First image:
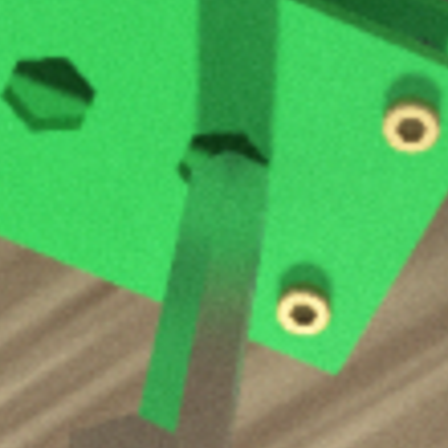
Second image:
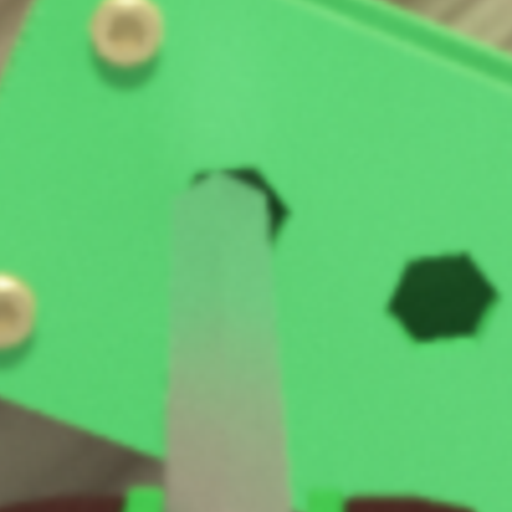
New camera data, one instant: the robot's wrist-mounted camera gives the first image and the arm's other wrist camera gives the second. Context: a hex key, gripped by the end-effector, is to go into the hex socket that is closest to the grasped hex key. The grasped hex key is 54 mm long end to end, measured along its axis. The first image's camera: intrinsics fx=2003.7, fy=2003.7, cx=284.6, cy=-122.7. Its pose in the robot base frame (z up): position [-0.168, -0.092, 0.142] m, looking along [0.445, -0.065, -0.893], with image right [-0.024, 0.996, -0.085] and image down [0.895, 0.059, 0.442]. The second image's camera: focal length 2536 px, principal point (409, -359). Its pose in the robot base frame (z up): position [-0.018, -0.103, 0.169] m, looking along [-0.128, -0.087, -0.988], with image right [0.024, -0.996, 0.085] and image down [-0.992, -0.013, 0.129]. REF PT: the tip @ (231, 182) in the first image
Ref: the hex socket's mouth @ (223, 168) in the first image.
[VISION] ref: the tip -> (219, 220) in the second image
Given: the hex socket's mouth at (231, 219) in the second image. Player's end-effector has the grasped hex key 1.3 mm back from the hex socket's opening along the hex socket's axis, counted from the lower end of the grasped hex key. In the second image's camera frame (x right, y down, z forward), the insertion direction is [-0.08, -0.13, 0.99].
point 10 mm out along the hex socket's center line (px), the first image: (208, 244)
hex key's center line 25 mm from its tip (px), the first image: (191, 395)
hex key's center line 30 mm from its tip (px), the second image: (225, 423)
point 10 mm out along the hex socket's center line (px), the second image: (233, 277)
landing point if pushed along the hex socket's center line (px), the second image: (219, 213)
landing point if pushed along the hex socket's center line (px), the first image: (233, 173)
